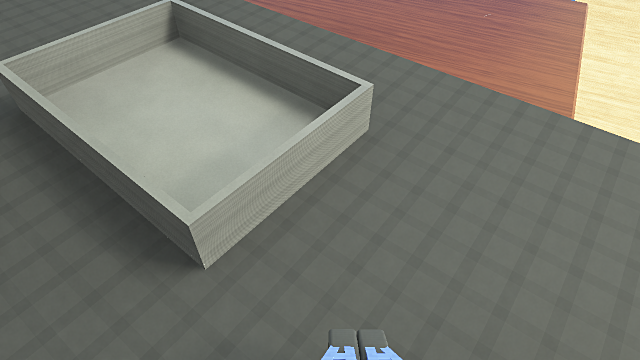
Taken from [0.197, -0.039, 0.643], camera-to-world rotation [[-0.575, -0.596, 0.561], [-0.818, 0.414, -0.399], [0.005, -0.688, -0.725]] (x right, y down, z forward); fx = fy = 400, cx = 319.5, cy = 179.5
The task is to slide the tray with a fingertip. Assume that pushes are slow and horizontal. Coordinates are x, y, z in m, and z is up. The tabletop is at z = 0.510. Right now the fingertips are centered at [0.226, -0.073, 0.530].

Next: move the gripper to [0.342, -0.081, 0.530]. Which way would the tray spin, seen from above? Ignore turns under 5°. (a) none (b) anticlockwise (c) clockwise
a

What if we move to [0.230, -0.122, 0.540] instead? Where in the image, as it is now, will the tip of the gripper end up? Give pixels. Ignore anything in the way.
[473, 232]

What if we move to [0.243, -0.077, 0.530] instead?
[332, 292]
